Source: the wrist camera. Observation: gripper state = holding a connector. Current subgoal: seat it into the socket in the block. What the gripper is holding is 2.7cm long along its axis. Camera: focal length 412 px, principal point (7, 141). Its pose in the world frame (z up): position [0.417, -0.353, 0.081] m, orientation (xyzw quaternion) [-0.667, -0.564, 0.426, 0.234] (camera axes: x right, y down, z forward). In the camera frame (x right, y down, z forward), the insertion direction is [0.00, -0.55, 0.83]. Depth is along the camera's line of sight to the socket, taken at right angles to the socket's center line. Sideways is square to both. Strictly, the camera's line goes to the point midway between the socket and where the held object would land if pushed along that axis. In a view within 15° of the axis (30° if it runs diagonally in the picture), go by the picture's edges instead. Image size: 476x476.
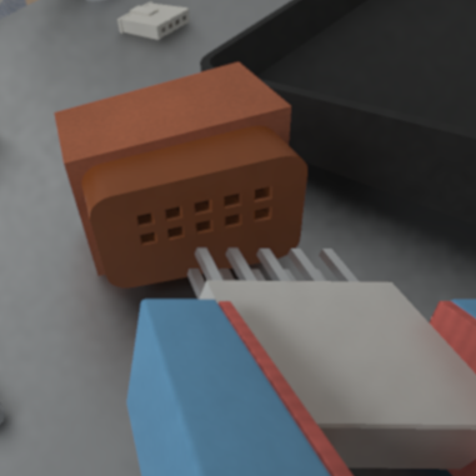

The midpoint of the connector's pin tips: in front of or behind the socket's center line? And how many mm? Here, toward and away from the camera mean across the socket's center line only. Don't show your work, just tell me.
behind, 5.5 mm
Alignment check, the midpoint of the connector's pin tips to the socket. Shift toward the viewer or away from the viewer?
toward
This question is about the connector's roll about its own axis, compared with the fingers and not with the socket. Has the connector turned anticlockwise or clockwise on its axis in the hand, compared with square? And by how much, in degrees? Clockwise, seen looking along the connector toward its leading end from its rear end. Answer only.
0°
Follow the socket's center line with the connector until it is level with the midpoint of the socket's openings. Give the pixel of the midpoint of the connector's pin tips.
(234, 226)
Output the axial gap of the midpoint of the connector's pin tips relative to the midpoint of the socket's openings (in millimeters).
8.2 mm
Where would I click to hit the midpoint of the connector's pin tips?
(257, 261)
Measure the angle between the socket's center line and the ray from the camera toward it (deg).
49°
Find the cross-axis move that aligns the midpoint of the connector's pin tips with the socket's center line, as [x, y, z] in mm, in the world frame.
[0.0, -5.4, 4.1]
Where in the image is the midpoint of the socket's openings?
(203, 217)
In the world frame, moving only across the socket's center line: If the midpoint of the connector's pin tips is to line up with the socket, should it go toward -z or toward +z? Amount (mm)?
+z, 4.1 mm
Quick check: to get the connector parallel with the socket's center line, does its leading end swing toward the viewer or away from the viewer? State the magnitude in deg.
0°
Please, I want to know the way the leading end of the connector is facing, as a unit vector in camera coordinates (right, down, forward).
[0.01, -0.55, 0.83]
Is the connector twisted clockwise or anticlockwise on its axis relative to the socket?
clockwise
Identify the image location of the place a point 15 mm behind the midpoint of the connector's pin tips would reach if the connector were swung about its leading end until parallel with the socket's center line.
(312, 349)
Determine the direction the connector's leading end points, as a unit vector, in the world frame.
[-1.00, 0.01, 0.00]
